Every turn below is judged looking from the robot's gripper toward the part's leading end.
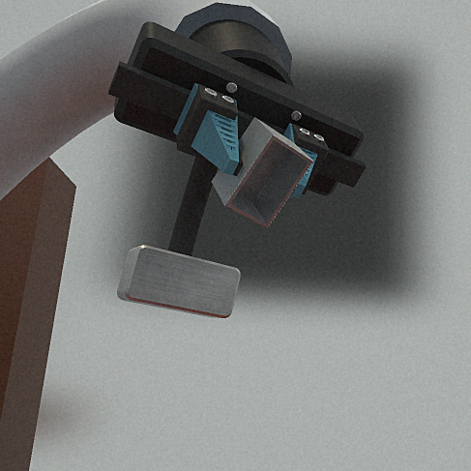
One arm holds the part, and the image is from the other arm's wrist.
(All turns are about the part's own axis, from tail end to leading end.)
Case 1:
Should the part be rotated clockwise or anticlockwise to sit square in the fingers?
clockwise

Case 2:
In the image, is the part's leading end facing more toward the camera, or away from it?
toward
